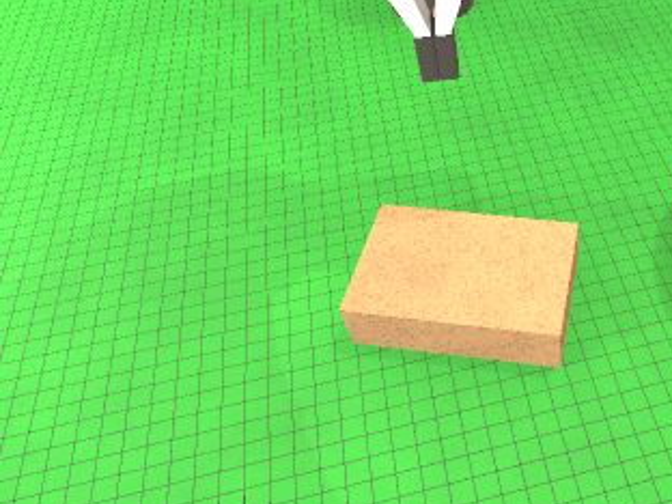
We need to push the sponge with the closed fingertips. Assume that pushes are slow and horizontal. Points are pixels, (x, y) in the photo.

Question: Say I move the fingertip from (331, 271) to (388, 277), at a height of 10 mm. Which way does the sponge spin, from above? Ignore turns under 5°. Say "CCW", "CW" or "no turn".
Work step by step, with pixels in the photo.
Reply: In the photo, it goes mostly right.
The center of mass is at (467, 282). Projected to the push's height, it's at (468, 286).
The push's line passes through the center of mass.
Pushing right, through the center of mass, slides it with almost no turn.
Answer: no turn
